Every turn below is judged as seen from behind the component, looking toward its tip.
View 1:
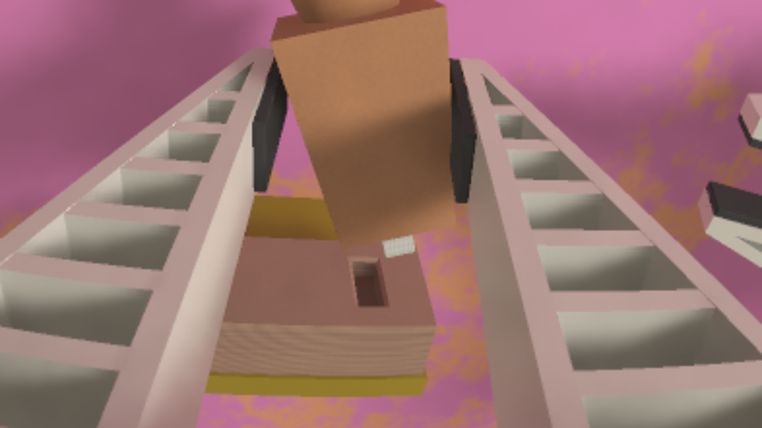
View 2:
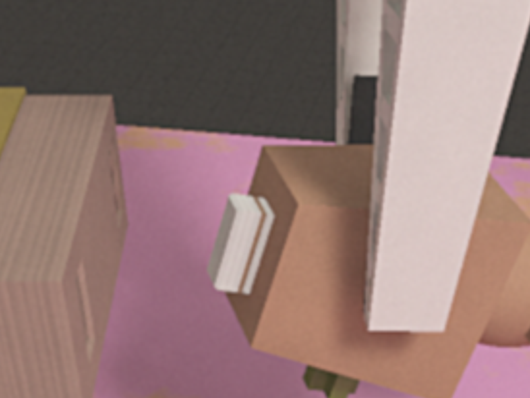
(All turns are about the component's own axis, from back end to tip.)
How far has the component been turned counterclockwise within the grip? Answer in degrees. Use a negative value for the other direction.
+6

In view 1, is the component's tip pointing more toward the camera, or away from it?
Away

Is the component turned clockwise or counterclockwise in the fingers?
Counterclockwise
